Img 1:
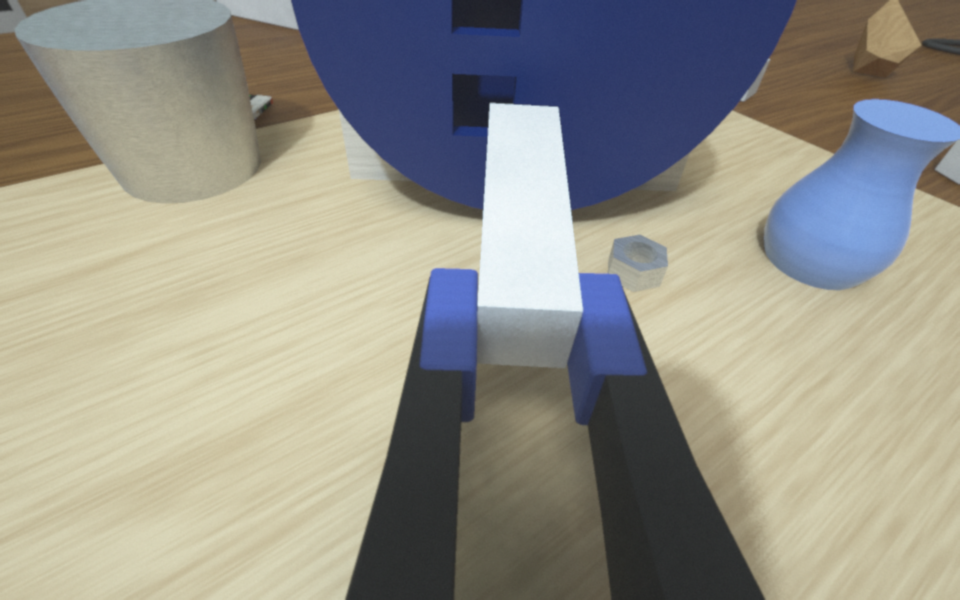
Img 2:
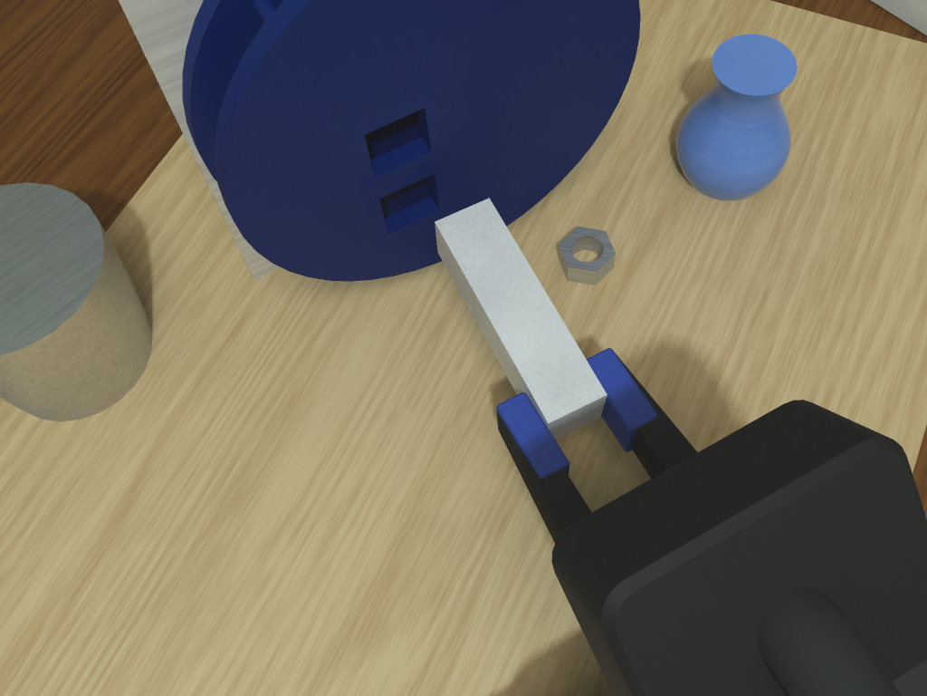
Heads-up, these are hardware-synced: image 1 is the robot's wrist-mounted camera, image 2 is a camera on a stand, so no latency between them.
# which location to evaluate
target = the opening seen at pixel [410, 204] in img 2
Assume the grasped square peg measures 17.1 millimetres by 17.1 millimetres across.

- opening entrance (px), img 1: [483, 107]
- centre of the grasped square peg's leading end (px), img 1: [520, 136]
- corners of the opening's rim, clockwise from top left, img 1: [452, 73], [516, 76], [511, 137], [452, 135]
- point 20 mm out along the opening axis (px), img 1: [482, 140]
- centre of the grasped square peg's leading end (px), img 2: [462, 225]
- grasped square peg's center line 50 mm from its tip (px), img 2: [545, 368]
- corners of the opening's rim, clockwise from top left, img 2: [379, 198], [434, 173], [439, 210], [387, 234]
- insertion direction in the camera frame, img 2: [-0.47, -0.76, 0.44]
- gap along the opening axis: 13.1 mm
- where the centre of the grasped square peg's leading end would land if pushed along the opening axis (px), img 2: [442, 194]
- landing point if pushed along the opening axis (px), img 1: [518, 114]
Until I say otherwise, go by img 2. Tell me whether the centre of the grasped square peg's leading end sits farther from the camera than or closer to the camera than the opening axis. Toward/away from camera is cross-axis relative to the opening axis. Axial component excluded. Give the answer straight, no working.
farther
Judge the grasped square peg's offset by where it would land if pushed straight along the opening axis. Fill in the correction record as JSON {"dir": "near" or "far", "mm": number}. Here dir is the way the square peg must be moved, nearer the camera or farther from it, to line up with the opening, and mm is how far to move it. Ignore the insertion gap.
{"dir": "near", "mm": 4.2}
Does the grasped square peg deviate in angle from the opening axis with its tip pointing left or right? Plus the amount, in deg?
right, 3°
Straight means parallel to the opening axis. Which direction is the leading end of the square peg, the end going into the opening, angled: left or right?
right
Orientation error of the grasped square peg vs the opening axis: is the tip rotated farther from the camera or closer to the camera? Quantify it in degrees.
closer, 4°
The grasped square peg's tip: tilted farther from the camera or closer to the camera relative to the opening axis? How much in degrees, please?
closer, 4°
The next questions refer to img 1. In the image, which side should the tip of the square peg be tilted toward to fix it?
Left
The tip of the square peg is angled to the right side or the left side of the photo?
It is angled to the right side.
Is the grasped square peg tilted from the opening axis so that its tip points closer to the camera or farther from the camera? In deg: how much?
closer, 5°
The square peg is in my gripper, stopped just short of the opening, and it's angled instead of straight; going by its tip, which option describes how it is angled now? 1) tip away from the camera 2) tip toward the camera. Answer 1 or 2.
2
